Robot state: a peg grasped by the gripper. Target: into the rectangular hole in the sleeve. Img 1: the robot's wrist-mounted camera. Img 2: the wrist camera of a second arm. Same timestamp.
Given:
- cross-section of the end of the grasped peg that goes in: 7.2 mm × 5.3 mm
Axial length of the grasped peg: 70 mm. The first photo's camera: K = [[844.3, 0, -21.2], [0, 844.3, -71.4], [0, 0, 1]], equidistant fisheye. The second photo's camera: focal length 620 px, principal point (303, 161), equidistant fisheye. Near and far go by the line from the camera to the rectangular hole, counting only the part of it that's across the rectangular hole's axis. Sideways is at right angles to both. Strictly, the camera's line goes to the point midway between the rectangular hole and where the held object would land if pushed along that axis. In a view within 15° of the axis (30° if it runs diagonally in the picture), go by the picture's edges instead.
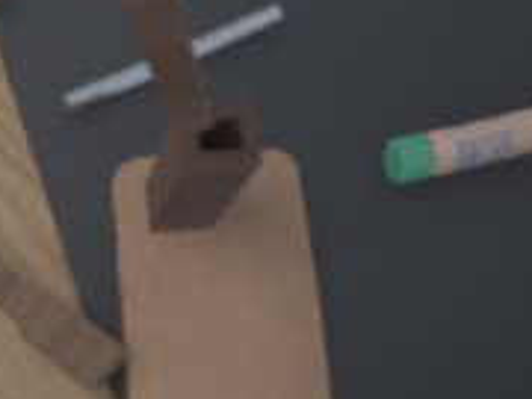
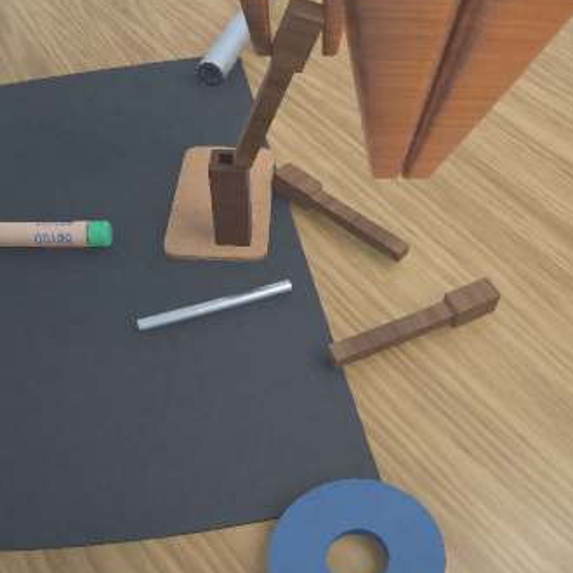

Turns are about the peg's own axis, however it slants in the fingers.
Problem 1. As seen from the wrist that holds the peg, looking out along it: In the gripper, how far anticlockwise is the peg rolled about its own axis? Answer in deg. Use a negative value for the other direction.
2
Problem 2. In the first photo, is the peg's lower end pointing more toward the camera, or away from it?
Away
